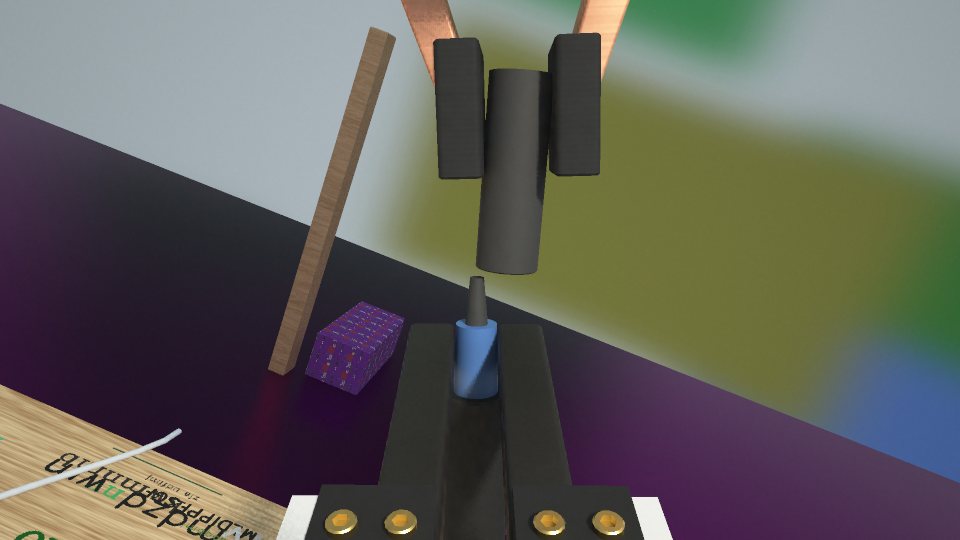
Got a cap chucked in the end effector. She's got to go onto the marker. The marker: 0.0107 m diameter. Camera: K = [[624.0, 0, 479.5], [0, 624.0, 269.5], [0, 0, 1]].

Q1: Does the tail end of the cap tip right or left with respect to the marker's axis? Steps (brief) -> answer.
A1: Leading end at (506, 268)
30 mm back along its center line: (516, 136)
If it were straight, that would be at (509, 136)
The difference has a component of 7.5 px right
At about 4.49 px/mm, that's 7.5 / 4.49 = 1.7 mm
Its tail end leans asin(1.7 / 30) = 3° that way, so its leading end points left
=> right
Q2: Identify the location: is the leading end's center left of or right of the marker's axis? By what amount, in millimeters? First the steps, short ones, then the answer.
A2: Leading end at (506, 268), marker at (477, 277)
Gap along the axis ≈ 1.8 mm
Pushed straight on, it lands at (506, 276)
Its miss has a component of 29.1 px right
Scale that way ≈ 4.32 px/mm
Offset = 29.1 / 4.32 = 6.7 mm
=> right, 6.7 mm
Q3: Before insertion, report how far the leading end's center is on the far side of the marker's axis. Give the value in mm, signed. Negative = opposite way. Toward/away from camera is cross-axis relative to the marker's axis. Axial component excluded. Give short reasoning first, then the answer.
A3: Leading end at (506, 268), marker at (477, 277)
Gap along the axis ≈ 1.8 mm
Pushed straight on, it lands at (506, 276)
Its miss has a component of 1.7 px farther from the camera
Scale that way ≈ 0.88 px/mm
Offset = 1.7 / 0.88 = 1.9 mm
=> 1.9
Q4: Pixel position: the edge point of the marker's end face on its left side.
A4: (470, 277)
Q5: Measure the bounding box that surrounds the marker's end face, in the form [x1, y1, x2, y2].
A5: [470, 275, 483, 278]
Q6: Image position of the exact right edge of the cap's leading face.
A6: (537, 270)
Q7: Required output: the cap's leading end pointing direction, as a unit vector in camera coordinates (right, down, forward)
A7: [-0.07, 0.98, 0.20]
